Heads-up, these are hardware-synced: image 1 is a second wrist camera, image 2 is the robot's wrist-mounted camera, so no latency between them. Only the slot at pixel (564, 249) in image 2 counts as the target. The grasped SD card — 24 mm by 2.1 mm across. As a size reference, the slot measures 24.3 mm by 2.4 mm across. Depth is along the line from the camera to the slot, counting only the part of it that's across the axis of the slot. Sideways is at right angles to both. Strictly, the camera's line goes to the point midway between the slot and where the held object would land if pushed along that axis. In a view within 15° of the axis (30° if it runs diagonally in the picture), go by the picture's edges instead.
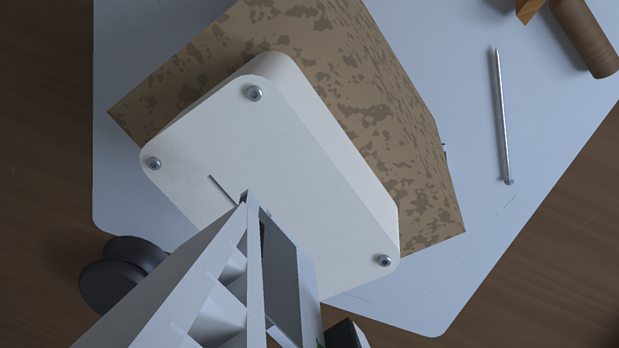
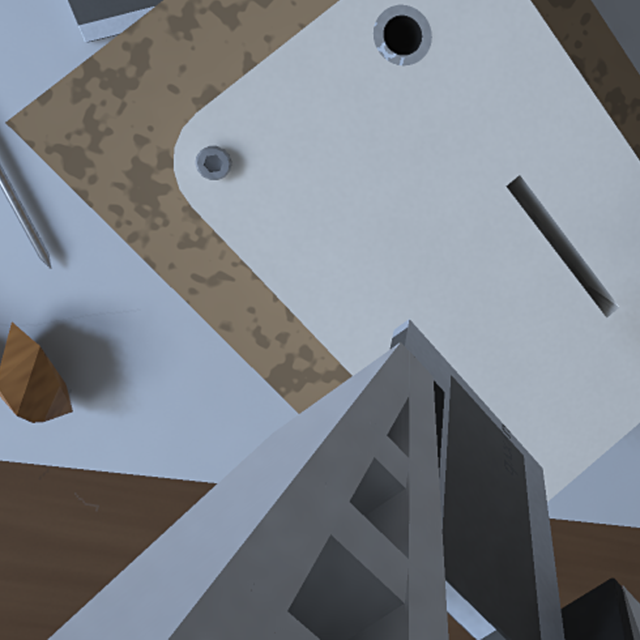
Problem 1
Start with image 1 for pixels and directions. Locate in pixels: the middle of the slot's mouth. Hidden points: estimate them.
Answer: (235, 207)

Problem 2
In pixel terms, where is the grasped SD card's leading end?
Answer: (279, 229)

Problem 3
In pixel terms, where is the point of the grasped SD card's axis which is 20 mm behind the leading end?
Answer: (278, 286)

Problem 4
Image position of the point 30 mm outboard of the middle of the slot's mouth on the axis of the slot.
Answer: (194, 283)

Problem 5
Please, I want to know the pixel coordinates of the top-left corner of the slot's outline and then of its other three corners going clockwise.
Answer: (204, 178), (210, 174), (264, 234), (258, 238)

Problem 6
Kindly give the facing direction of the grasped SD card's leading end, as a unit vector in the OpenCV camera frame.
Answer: [-0.07, -0.38, 0.92]

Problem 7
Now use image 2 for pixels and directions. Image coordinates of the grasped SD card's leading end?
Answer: (471, 401)

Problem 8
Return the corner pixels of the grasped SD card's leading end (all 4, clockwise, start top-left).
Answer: (394, 329), (409, 317), (542, 467), (528, 476)

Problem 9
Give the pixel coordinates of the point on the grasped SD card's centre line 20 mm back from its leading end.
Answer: (470, 516)

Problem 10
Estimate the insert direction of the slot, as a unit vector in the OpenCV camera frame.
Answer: [-0.28, -0.24, 0.93]

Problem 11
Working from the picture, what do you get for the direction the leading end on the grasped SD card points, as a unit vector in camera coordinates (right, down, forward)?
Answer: [-0.07, -0.38, 0.92]

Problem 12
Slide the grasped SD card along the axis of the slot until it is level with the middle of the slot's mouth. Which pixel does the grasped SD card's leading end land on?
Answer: (437, 341)

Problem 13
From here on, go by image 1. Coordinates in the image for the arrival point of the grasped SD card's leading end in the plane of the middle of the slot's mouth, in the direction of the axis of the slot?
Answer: (296, 178)

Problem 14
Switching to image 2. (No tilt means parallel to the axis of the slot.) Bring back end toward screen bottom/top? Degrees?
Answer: Toward screen top, 8°

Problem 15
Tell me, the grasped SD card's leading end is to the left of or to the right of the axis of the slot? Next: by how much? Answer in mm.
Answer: 17.9 mm left

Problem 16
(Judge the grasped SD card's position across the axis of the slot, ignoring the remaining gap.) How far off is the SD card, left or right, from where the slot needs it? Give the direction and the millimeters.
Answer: 17.9 mm left

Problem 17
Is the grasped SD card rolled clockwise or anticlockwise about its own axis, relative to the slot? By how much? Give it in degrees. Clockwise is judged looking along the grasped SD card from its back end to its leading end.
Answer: 0°

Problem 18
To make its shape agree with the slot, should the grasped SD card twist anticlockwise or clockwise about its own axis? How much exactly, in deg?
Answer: 0°

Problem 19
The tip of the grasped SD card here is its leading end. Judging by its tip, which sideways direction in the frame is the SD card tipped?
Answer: Right

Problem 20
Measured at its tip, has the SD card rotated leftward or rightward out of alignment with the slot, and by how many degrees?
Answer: Rightward, 12°

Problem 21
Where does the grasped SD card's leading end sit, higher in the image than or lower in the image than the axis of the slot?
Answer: lower

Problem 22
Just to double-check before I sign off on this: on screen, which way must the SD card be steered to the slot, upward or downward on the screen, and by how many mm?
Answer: Upward, 11.7 mm
